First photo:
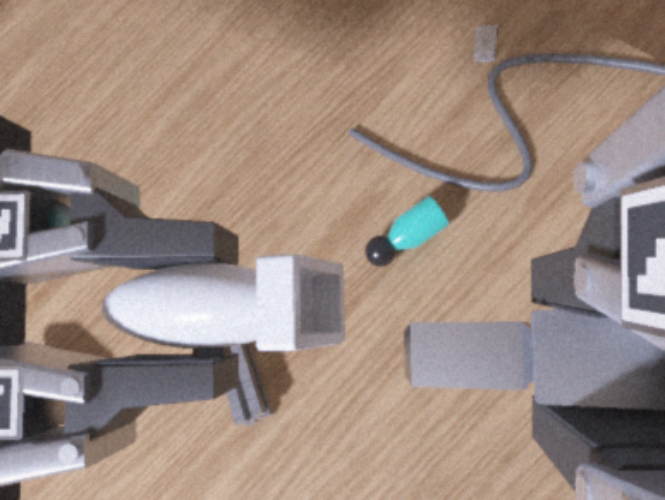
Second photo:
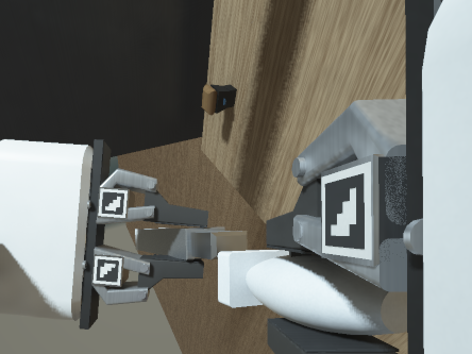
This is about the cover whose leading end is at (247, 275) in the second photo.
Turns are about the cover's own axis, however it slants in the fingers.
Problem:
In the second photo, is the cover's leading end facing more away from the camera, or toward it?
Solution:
away

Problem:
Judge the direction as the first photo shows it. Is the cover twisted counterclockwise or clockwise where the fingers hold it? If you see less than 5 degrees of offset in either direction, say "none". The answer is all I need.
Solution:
none

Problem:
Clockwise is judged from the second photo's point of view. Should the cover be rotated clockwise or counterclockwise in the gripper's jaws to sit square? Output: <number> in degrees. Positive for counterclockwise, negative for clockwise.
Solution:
0
